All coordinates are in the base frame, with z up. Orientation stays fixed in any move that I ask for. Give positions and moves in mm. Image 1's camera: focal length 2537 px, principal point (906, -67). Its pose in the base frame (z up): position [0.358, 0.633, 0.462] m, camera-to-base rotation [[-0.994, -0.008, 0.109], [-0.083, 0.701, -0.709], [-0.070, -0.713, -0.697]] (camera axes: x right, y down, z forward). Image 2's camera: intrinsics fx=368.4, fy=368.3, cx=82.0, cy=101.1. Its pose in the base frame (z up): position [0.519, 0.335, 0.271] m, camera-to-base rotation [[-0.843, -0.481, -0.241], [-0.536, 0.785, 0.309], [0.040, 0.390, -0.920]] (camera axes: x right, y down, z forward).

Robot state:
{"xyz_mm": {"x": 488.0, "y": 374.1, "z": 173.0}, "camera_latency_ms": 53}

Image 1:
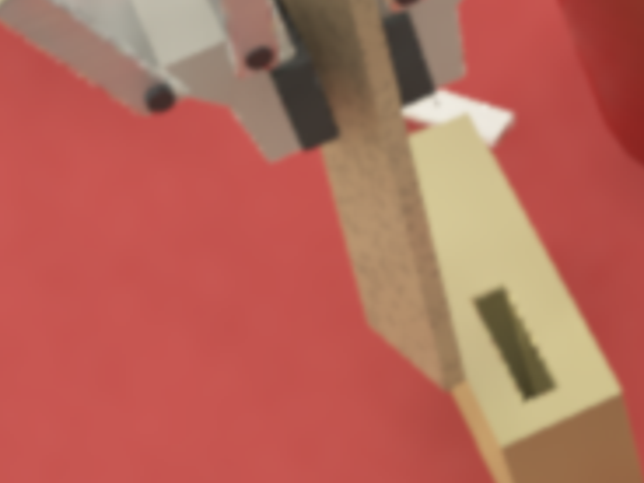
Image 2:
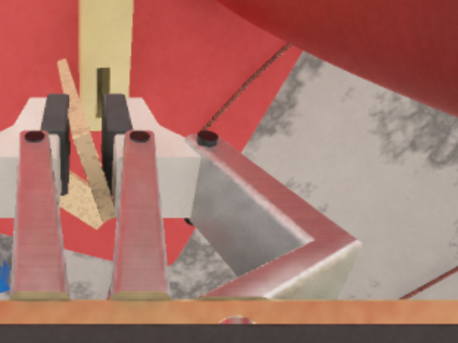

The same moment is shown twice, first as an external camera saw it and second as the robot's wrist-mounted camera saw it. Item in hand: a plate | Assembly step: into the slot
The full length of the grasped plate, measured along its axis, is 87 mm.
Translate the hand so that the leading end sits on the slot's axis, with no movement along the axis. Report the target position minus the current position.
{"x": -16.0, "y": -3.4, "z": 0.0}
